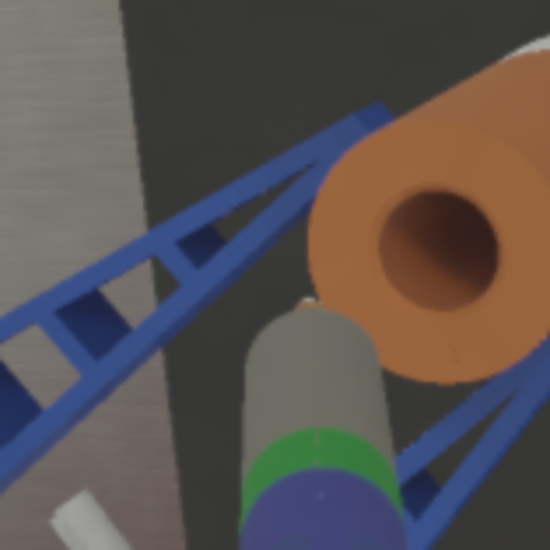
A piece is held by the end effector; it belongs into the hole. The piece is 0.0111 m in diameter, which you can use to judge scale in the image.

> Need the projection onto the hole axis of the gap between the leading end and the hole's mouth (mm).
22.0
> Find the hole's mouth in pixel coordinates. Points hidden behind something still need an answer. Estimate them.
(435, 253)
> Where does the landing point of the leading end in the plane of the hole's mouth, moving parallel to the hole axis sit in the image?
(390, 247)
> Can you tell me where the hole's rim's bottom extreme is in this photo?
(430, 313)
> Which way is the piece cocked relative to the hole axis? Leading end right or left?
left
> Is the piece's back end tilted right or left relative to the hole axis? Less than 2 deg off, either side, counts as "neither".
right
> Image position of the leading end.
(308, 303)
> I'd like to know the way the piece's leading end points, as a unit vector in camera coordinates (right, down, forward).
[0.16, -0.30, 0.94]
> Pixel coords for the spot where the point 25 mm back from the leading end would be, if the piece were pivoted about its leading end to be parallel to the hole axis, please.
(199, 378)
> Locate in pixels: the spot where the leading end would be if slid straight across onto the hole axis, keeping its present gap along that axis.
(356, 310)
